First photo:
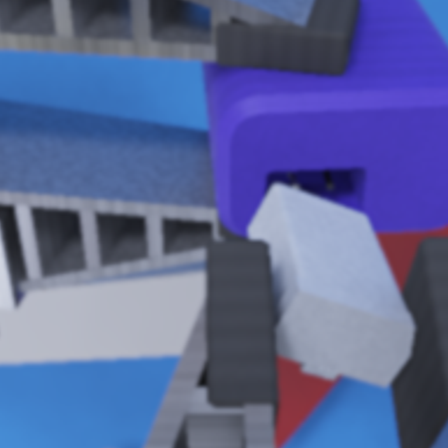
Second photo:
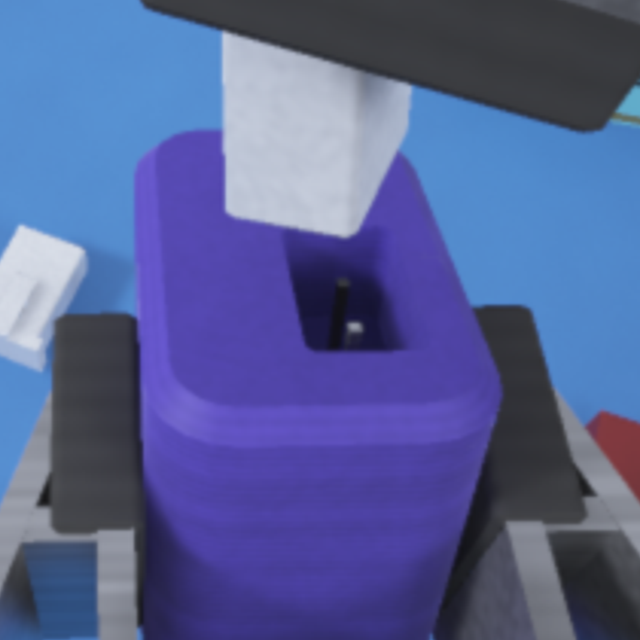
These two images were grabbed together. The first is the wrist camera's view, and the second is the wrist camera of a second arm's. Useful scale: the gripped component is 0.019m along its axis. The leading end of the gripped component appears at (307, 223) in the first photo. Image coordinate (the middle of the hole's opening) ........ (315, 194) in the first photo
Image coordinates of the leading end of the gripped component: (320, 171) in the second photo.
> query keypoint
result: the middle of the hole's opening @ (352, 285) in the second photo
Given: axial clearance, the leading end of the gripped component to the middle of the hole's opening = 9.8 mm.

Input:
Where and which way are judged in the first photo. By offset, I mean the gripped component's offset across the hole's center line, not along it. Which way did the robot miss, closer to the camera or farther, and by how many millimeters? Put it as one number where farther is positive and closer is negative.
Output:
-3.9 mm
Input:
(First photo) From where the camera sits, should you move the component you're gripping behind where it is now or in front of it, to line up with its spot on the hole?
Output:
Behind
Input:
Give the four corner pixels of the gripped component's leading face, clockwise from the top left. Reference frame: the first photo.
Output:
(274, 180), (368, 215), (338, 262), (245, 231)
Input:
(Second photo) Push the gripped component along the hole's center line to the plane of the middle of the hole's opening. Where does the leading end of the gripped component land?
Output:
(303, 313)
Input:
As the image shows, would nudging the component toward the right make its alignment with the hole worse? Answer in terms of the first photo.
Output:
No
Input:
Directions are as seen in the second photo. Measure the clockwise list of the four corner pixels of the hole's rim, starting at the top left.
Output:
(279, 228), (391, 225), (435, 350), (306, 352)
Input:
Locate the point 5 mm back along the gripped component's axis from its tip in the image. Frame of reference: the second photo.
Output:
(323, 85)
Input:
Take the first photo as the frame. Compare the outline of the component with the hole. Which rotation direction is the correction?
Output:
Counterclockwise
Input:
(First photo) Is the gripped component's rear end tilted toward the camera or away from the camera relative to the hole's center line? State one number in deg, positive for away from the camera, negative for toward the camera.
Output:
-3
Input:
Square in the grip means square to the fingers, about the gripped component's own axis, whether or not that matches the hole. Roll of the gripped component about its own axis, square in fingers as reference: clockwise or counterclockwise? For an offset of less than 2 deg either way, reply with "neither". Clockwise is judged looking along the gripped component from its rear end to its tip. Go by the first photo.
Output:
clockwise
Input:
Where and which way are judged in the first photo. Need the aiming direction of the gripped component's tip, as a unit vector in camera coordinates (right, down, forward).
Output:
[-0.07, -0.55, 0.83]
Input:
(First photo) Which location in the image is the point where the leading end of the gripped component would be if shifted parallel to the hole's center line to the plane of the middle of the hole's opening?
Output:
(294, 172)
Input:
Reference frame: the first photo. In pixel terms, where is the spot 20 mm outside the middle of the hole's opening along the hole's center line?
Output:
(346, 310)
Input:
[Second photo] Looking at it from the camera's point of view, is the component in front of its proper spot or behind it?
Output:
front
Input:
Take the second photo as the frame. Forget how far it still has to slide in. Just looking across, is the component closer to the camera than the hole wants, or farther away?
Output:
closer
